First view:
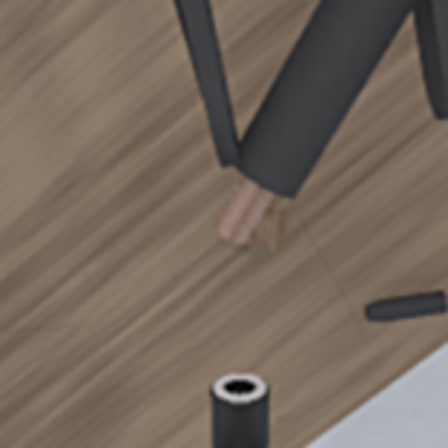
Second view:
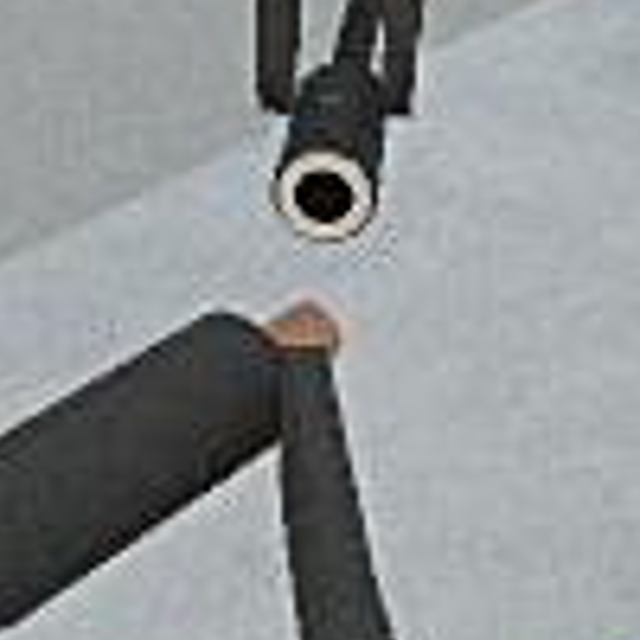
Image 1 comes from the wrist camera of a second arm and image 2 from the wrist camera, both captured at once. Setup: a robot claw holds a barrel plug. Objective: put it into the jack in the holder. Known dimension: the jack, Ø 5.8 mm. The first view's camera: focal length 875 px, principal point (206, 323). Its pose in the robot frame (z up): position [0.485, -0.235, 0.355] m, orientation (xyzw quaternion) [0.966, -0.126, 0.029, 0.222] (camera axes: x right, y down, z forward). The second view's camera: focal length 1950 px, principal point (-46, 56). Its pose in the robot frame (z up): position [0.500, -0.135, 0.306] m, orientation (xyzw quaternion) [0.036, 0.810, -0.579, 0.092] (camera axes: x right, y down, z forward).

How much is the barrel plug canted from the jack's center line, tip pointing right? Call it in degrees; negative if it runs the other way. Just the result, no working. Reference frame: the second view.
30
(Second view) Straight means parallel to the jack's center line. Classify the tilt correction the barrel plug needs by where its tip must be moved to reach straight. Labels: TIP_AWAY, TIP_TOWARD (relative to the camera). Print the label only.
TIP_AWAY
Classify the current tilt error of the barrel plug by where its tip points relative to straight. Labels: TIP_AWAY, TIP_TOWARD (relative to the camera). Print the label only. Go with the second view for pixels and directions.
TIP_TOWARD
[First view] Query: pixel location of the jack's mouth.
(239, 387)
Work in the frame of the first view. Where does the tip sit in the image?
(227, 237)
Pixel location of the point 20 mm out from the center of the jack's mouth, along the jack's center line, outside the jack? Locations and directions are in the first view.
(239, 278)
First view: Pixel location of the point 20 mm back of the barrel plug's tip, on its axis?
(294, 125)
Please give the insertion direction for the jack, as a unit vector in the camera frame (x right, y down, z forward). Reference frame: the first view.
[0.02, 0.90, 0.44]
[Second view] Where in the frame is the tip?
(319, 328)
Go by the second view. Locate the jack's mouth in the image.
(323, 196)
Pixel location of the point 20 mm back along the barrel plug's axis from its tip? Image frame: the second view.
(168, 424)
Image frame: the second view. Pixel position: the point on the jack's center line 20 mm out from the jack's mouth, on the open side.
(305, 290)
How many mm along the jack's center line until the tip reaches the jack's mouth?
26.9 mm
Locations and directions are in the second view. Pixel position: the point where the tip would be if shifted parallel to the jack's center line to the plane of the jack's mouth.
(342, 197)
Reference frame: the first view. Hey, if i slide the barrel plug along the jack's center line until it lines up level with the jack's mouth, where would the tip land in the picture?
(229, 387)
